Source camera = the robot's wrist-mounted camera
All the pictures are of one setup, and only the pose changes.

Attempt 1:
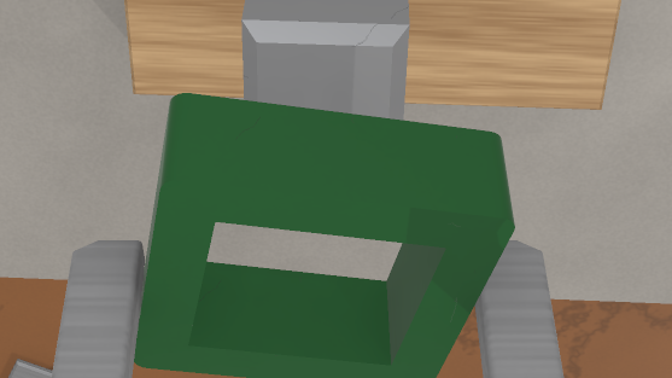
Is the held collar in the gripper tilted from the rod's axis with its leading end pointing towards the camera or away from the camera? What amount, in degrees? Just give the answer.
Towards, 12°

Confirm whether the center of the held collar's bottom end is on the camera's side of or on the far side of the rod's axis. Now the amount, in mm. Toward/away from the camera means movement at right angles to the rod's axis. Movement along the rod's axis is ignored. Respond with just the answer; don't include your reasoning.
Far side, 4.9 mm

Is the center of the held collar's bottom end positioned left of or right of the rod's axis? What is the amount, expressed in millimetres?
Left, 0.7 mm

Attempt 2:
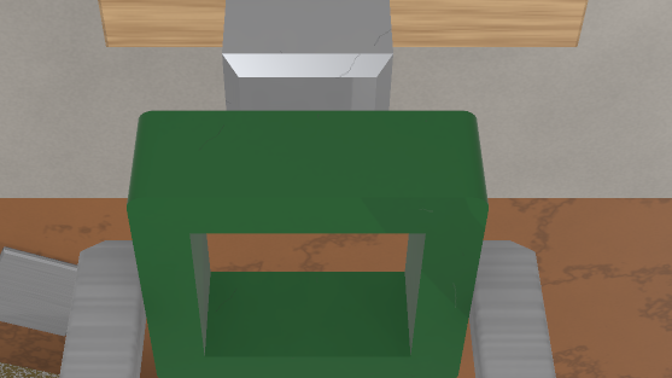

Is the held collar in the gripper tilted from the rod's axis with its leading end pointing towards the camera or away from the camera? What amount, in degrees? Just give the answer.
0°

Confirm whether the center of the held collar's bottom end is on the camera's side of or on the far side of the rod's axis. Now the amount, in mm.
0.0 mm

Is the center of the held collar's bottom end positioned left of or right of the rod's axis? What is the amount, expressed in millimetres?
0.0 mm

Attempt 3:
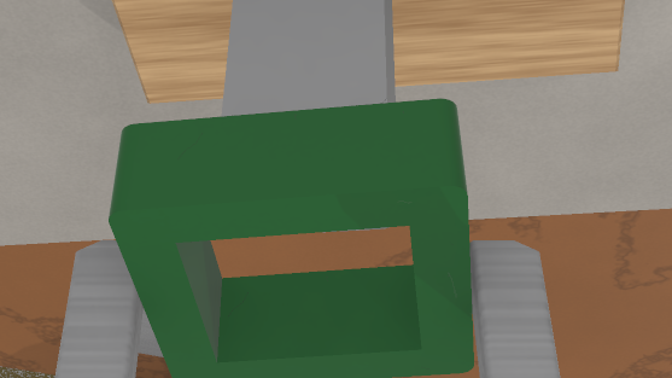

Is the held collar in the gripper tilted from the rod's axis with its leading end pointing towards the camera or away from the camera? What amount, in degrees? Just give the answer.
Away, 1°

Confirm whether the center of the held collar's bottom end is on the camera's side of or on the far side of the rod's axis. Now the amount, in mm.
Camera's side, 7.6 mm

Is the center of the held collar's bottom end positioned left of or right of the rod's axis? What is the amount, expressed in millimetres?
Left, 0.8 mm

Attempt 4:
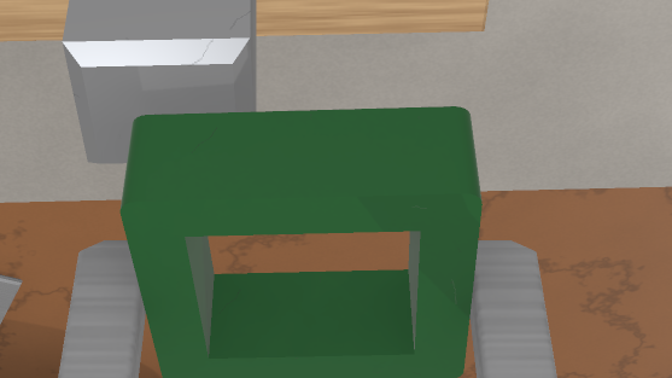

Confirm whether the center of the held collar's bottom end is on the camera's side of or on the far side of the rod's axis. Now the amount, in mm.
Far side, 8.7 mm

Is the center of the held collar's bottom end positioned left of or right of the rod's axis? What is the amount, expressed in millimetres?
Right, 17.0 mm

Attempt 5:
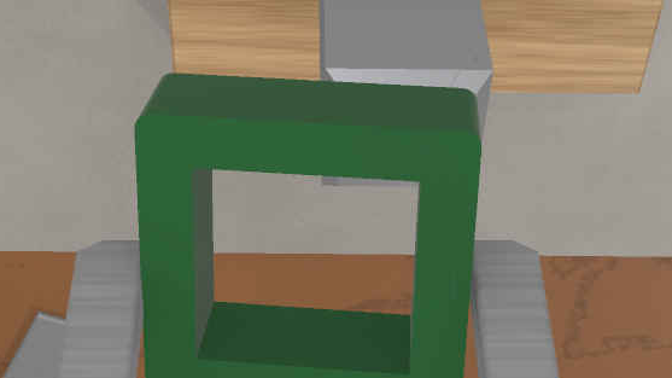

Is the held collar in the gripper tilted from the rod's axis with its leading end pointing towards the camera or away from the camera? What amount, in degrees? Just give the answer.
Away, 19°

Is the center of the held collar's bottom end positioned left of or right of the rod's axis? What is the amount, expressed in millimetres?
Left, 11.7 mm

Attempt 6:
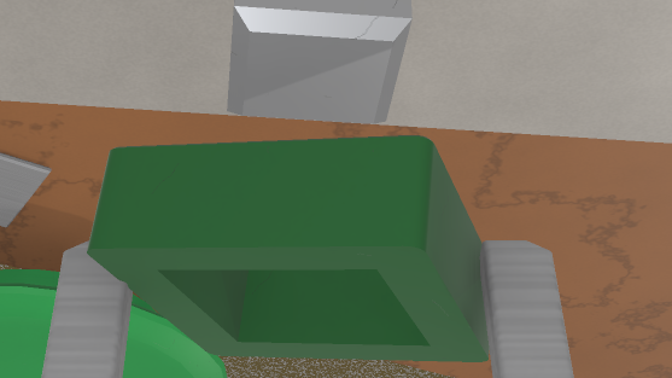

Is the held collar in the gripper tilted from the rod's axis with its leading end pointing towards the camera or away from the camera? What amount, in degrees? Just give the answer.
Towards, 8°

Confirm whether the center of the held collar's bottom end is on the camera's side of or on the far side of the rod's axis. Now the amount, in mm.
Far side, 4.9 mm

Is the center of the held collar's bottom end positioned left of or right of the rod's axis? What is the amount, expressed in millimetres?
Left, 0.1 mm

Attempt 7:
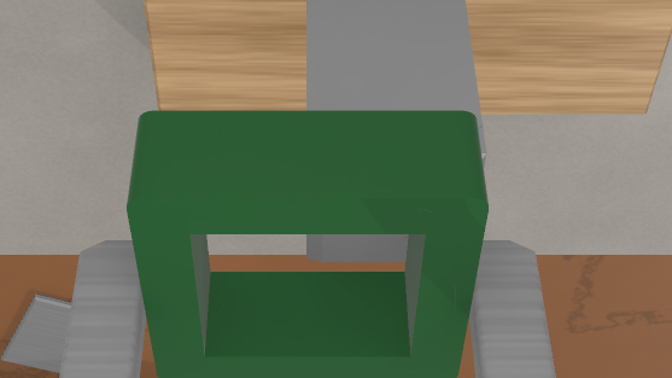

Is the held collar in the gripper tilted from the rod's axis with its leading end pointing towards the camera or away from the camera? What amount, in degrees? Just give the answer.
0°

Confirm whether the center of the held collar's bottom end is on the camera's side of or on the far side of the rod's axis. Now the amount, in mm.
Camera's side, 3.5 mm

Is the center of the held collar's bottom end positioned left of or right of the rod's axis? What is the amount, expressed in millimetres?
Left, 10.1 mm

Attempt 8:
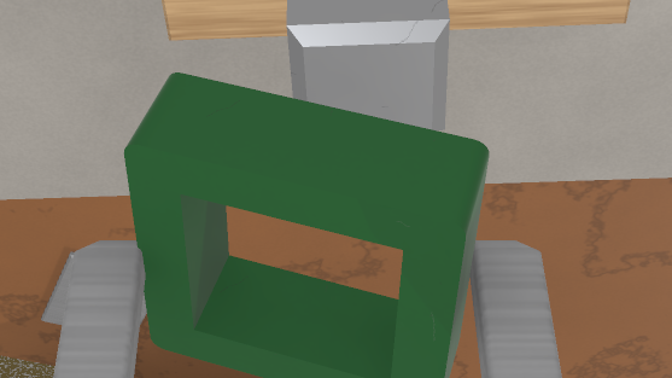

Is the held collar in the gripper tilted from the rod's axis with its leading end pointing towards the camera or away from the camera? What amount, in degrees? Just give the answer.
Away, 3°

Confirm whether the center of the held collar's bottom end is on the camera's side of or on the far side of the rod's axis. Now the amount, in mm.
Camera's side, 1.6 mm

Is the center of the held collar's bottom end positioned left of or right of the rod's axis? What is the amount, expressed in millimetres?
Left, 6.5 mm
